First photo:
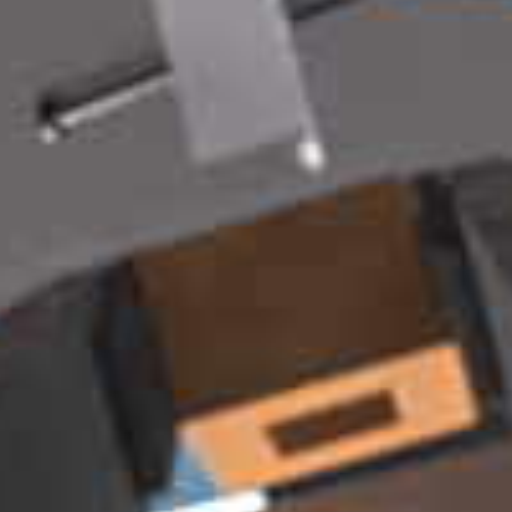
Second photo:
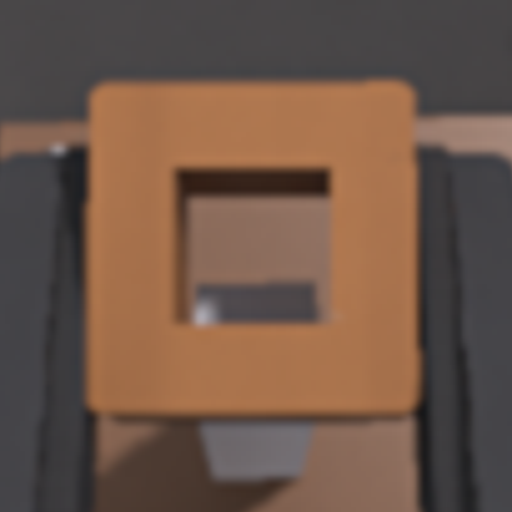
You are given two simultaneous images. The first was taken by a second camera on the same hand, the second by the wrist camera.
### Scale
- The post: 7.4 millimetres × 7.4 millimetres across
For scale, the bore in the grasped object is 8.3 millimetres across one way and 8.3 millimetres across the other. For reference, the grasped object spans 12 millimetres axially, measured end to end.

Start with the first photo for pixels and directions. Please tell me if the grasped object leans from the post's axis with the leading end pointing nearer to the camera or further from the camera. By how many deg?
further, 3.2°

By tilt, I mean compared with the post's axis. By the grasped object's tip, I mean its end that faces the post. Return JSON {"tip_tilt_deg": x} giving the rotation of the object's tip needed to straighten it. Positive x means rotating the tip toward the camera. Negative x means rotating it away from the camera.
{"tip_tilt_deg": 3.2}

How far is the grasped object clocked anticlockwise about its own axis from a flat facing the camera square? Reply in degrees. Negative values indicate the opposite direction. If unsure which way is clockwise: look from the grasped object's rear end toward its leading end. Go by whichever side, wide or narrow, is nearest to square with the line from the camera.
2.7

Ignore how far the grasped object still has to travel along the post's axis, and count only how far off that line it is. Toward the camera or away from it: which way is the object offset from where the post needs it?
Away
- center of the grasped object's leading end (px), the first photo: x=285, y=257
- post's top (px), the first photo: x=260, y=166
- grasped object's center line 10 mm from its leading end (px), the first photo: x=326, y=400
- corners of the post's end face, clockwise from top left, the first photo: x=194, y=163, x=308, y=131, x=324, y=169, x=215, y=199
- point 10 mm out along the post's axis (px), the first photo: x=297, y=312
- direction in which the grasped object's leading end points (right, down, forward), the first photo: [-0.25, -0.90, 0.35]
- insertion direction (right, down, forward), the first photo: [-0.23, -0.93, 0.29]
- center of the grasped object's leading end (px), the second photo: x=259, y=270
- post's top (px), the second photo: x=256, y=344
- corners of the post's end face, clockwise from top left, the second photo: x=194, y=283, x=317, y=281, x=319, y=405, x=195, y=407
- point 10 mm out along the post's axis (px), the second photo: x=256, y=320
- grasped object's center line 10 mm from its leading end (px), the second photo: x=253, y=249
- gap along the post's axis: 5.2 mm
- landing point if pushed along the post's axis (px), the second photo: x=258, y=284
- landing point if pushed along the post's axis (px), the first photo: x=266, y=184

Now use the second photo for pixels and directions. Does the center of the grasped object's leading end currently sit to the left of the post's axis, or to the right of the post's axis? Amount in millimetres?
right, 0.1 mm
